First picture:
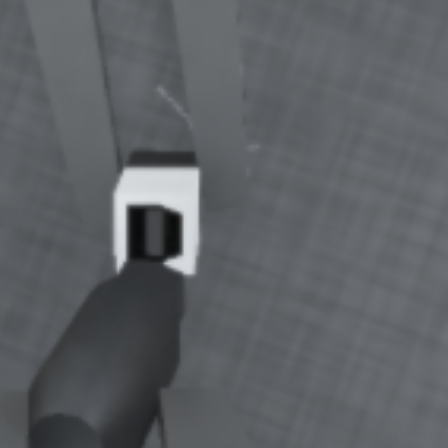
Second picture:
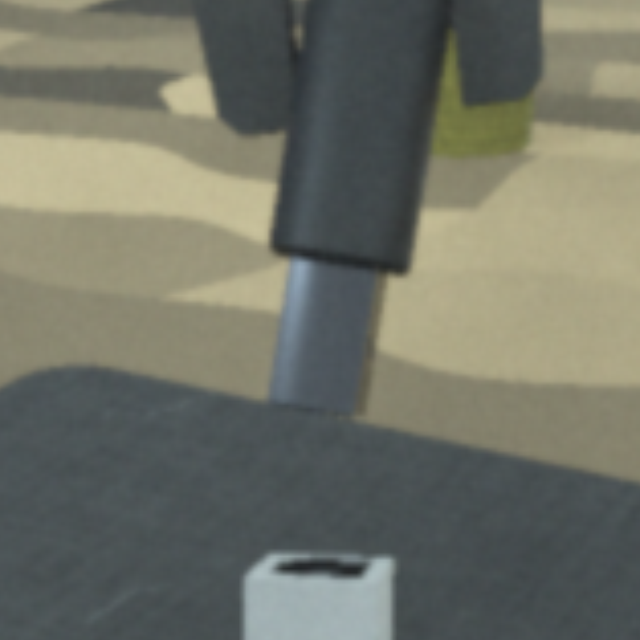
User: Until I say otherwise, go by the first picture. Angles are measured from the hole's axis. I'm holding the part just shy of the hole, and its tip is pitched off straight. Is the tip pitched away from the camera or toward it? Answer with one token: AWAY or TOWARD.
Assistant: TOWARD
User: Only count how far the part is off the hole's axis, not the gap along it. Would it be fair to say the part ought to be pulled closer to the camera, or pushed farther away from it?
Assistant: pulled
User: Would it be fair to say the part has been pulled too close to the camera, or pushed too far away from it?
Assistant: pushed
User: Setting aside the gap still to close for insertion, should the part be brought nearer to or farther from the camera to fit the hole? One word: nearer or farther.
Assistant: nearer
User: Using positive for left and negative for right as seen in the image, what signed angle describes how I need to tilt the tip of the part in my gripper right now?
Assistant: 7°
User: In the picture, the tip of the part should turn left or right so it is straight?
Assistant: left
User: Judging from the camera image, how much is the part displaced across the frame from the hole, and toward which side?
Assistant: 1.9 mm toward the right
